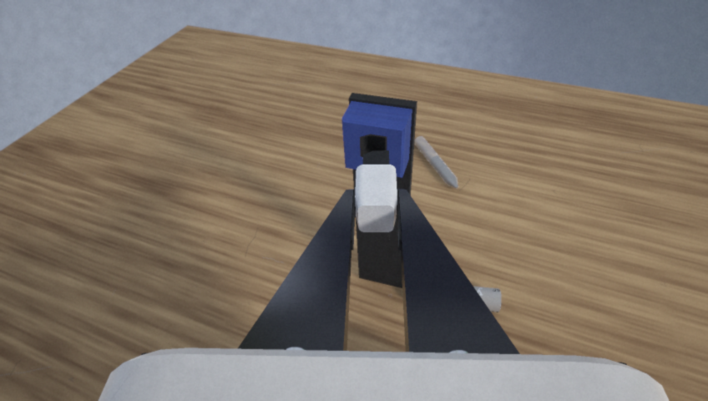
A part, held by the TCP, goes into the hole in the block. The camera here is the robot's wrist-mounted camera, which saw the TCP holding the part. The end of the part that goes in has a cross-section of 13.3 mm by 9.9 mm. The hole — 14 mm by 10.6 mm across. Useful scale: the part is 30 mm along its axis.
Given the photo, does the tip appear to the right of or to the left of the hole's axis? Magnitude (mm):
3.5 mm right

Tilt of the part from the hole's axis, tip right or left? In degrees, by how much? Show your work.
Tip at (375, 163)
30 mm back along its center line: (376, 218)
If it were straight, that would be at (353, 218)
The difference has a component of 20.7 px right
At about 2.9 px/mm, that's 20.7 / 2.9 = 7.1 mm
Its tail end leans asin(7.1 / 30) = 14° that way, so its tip points left
Final answer: 14° left

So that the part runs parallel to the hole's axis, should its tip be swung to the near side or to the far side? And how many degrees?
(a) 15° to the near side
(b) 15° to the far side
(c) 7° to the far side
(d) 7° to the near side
d

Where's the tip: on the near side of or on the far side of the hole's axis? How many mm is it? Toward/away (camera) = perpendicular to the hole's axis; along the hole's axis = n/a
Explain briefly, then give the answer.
Tip at (375, 163), hole at (373, 148)
Gap along the axis ≈ 17.3 mm
Pushed straight in, it lands at (386, 137)
Its miss has a component of 15.6 px to the near side
Scale that way ≈ 1.81 px/mm
Offset = 15.6 / 1.81 = 8.6 mm
Final answer: 8.6 mm to the near side

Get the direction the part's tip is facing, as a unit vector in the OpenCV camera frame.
[0.04, -0.69, 0.72]
